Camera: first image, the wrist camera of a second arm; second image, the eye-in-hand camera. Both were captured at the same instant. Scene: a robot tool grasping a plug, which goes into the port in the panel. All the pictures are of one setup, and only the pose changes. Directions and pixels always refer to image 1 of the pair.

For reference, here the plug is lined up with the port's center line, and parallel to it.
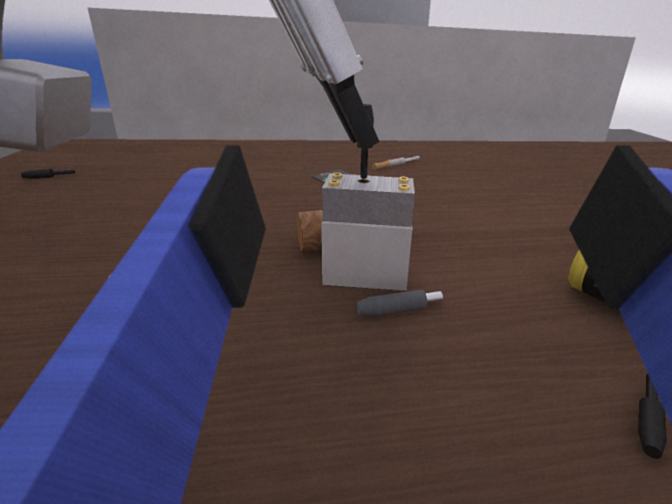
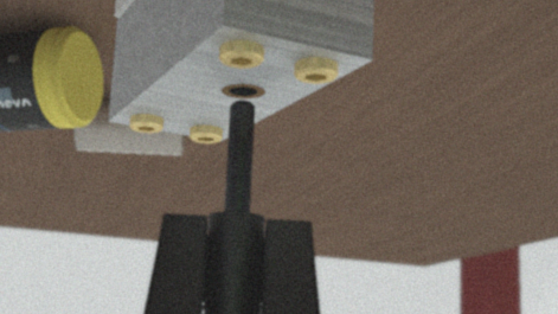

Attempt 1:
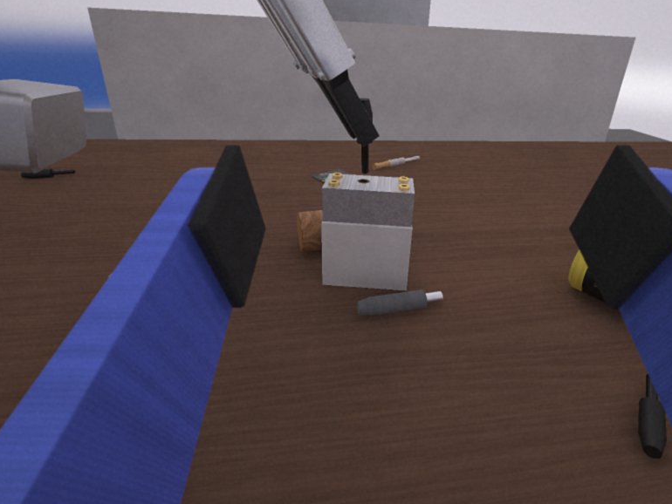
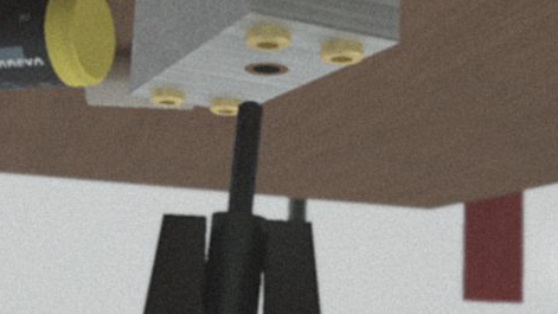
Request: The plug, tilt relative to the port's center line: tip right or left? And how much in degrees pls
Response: 3° right
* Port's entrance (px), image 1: [363, 181]
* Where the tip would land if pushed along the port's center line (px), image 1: [365, 182]

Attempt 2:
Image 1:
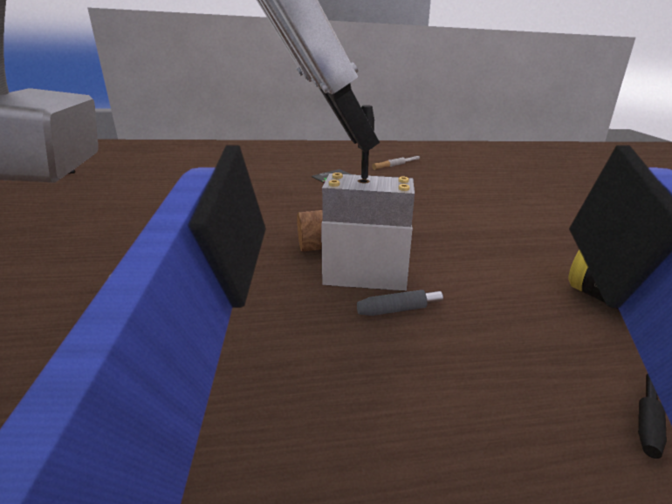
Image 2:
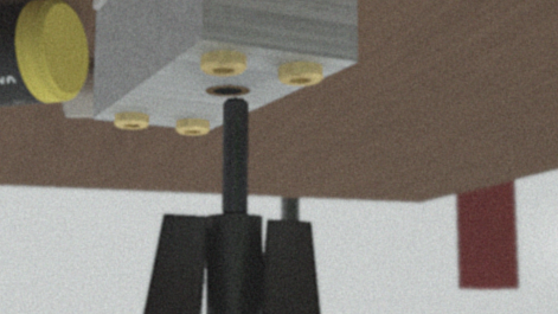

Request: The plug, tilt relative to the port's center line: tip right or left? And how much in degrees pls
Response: 0°
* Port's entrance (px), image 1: [363, 181]
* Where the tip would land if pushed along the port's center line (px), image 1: [364, 180]

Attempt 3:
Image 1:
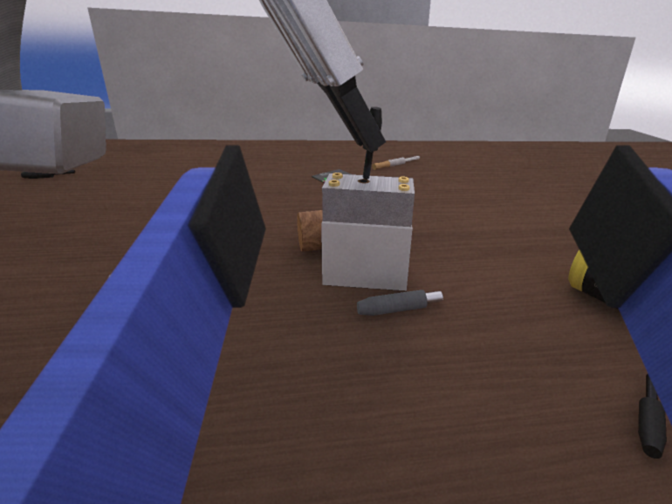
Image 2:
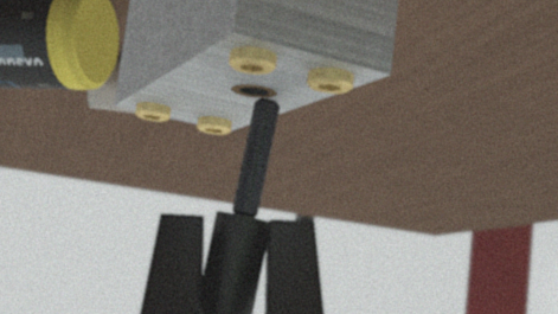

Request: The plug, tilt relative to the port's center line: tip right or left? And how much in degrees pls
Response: 6° left
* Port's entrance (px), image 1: [363, 181]
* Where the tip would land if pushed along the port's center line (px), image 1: [365, 179]

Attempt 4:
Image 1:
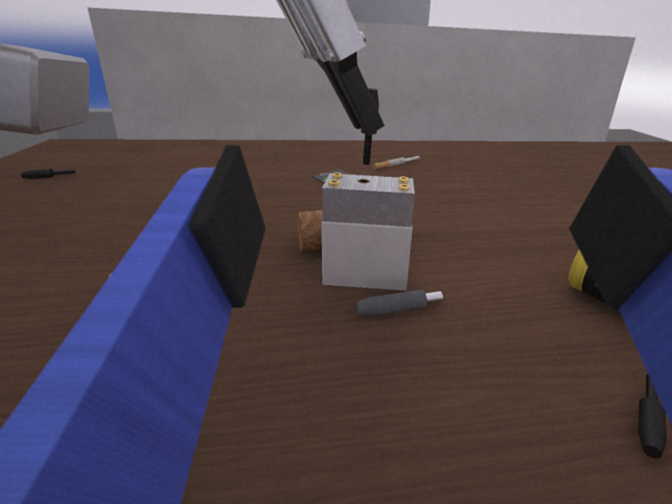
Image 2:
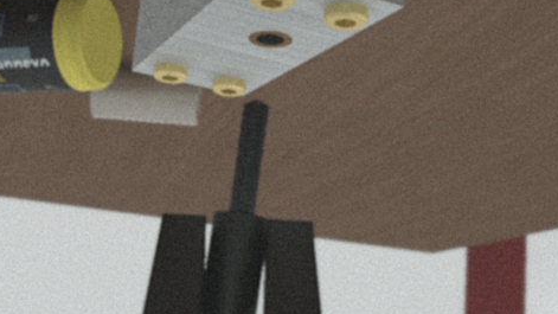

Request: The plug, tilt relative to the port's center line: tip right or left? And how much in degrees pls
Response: 2° left
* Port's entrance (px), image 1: [363, 181]
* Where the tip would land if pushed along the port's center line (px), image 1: [365, 181]

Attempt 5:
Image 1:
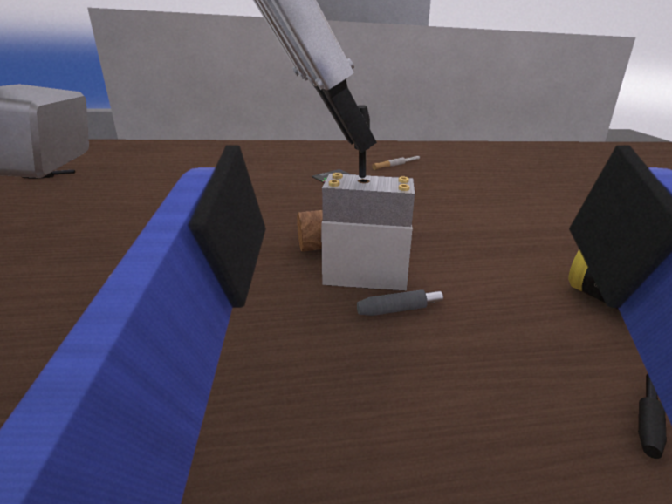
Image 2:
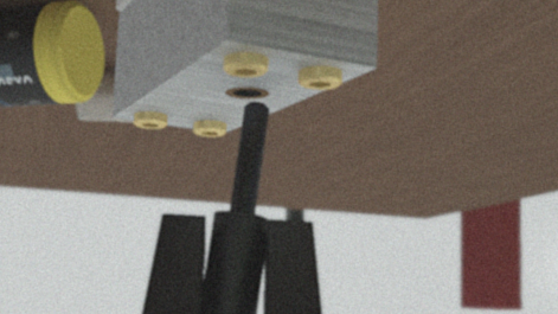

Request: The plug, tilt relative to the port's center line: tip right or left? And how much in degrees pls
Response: 2° right
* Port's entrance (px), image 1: [363, 181]
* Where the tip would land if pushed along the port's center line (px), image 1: [362, 180]
